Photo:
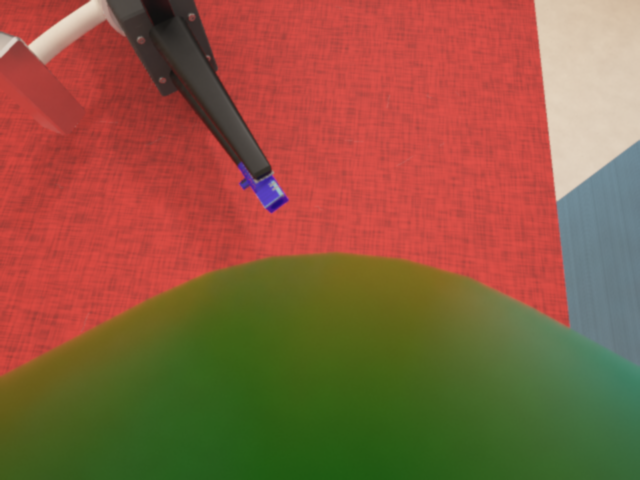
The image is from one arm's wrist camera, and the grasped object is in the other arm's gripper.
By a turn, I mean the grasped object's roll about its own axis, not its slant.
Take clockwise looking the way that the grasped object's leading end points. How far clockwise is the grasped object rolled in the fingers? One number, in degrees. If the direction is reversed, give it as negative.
14.6
